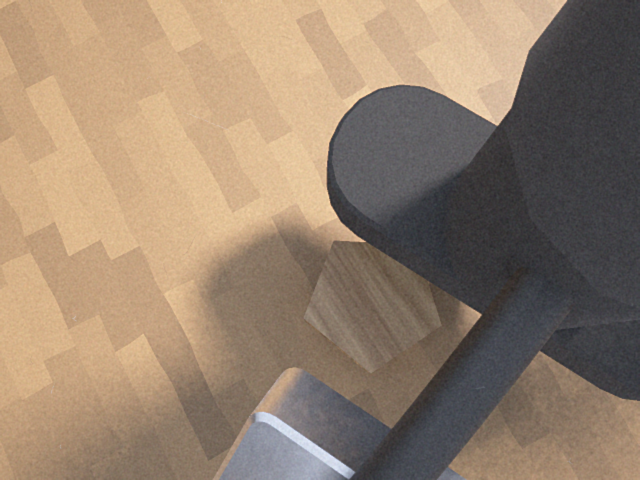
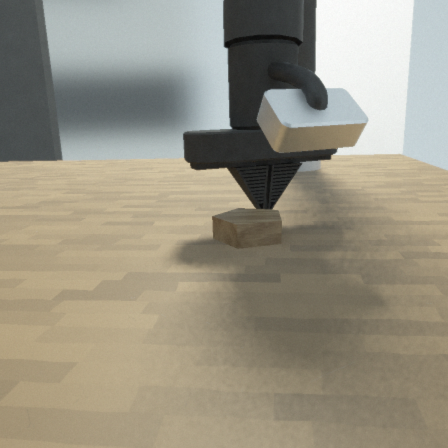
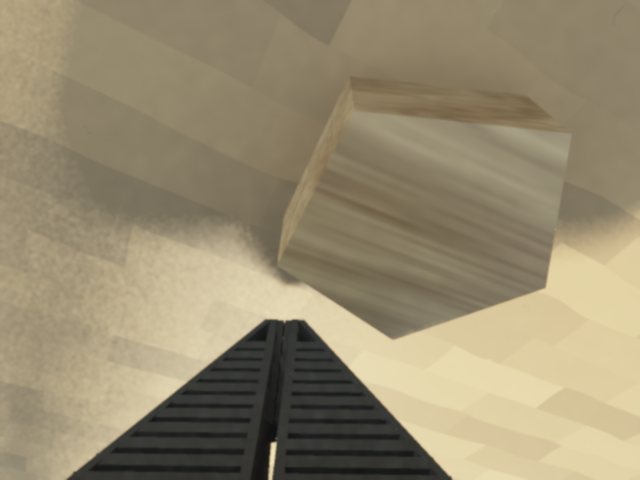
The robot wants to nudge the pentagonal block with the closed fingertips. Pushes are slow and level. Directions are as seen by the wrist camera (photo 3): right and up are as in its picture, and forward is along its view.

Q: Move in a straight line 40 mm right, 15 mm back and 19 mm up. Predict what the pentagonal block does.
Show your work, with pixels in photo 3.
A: The push goes from [285, 330] to [455, 261].
In photo 3, it goes mostly right.
The center of mass is at [416, 215]. Projected to the push's height, it's at [419, 223].
The push's line passes below the center of mass.
Pushing right, below the center of mass, turns it counterclockwise.
Answer: It slides, and turns counterclockwise by about 45° (seen from above).
